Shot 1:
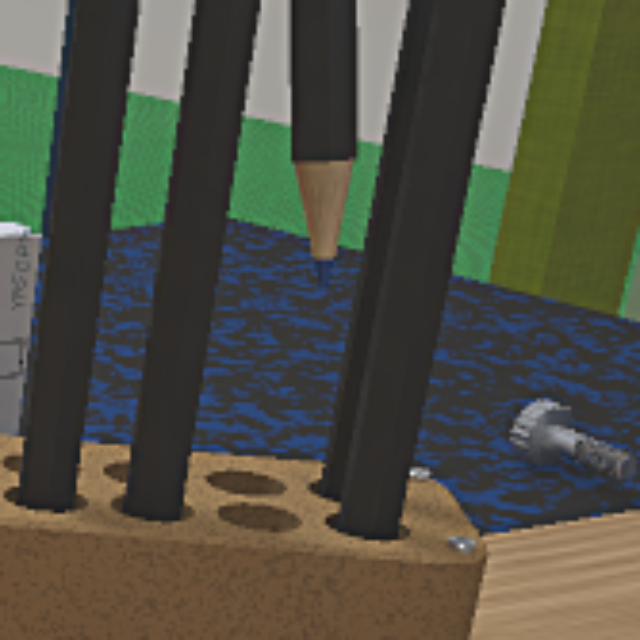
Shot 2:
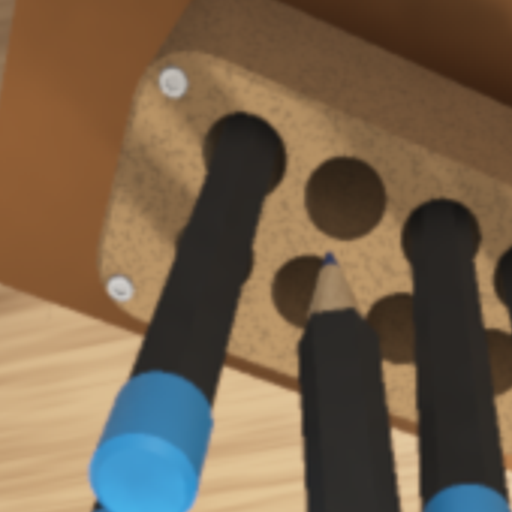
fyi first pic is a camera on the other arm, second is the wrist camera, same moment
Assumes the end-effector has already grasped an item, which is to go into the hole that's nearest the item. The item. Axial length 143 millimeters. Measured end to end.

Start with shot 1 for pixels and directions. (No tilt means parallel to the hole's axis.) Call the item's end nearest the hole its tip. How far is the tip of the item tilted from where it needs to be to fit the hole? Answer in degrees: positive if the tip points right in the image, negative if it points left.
+10°
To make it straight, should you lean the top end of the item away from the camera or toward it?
toward
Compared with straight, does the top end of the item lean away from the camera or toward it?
away
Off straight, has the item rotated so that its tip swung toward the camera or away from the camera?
Toward the camera
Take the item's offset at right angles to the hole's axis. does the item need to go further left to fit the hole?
yes
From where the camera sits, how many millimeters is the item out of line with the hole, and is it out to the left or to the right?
3.9 mm, to the right
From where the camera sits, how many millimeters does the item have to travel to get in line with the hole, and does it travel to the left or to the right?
3.9 mm, to the left
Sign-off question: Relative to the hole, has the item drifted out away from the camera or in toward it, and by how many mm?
In toward the camera, 4.5 mm
